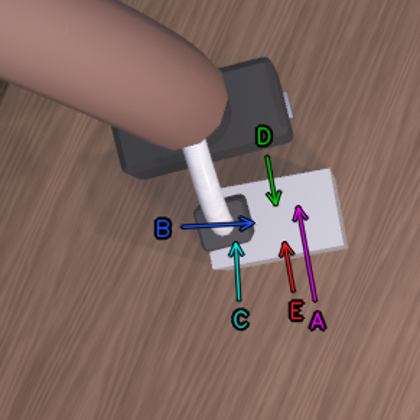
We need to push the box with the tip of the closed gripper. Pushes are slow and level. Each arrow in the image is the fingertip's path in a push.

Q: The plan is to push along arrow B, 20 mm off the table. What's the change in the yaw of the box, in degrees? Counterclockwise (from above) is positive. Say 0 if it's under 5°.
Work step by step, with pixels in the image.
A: The push goes from (182, 226) to (252, 223).
In the image, it goes mostly right.
The center of mass is at (277, 221).
The push's line passes through the center of mass.
Pushing right, through the center of mass, slides it with almost no turn.
Answer: 0
